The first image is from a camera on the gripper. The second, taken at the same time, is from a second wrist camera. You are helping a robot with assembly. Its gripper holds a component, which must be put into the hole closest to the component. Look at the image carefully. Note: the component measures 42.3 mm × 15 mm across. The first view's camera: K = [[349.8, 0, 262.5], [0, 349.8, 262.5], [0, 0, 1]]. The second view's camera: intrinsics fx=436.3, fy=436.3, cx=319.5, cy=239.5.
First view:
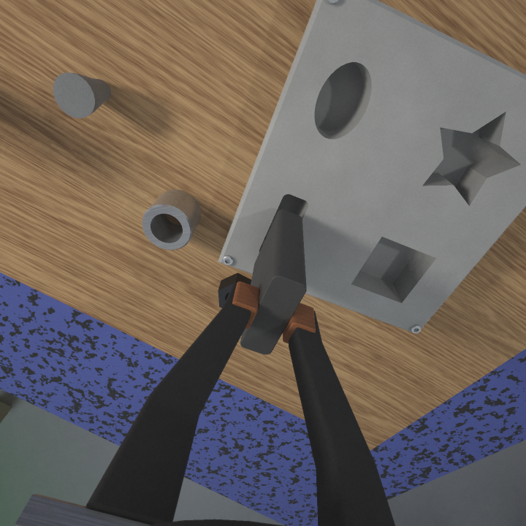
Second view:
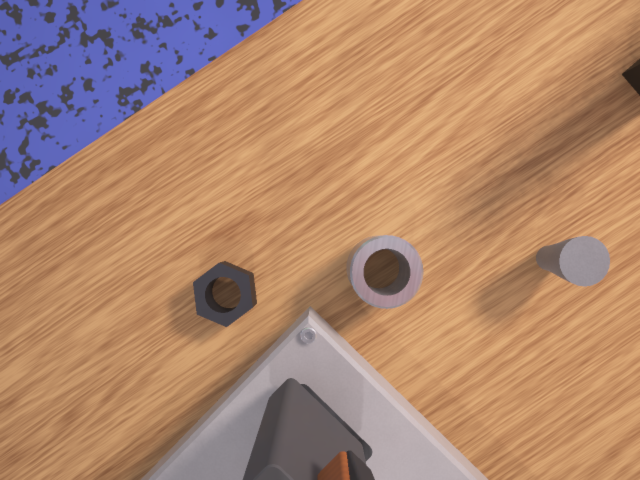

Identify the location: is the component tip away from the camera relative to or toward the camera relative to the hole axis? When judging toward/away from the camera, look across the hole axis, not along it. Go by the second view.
Toward

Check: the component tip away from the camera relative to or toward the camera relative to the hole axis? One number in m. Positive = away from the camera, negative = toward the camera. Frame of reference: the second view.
-0.0050
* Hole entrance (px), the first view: (282, 229)
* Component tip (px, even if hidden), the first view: (277, 243)
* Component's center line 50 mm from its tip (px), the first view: (273, 292)
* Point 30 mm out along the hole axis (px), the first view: (281, 254)
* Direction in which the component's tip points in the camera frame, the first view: [0.07, -0.51, 0.86]
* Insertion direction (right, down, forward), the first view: [0.06, -0.51, 0.86]
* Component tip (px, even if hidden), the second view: (315, 424)
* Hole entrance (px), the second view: (326, 429)
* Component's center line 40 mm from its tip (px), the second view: (314, 478)
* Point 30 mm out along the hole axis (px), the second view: (326, 467)
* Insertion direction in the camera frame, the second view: [0.00, -0.01, 1.00]
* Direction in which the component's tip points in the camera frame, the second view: [0.00, 0.00, 1.00]
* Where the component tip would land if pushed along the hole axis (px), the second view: (315, 417)
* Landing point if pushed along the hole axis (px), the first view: (277, 238)

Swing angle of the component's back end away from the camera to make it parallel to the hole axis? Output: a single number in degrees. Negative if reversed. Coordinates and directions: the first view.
0

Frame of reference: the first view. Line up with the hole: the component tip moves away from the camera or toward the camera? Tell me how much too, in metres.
Toward, 0.0060 m

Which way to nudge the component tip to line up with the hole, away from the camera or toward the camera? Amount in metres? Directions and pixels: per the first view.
Toward, 0.0060 m
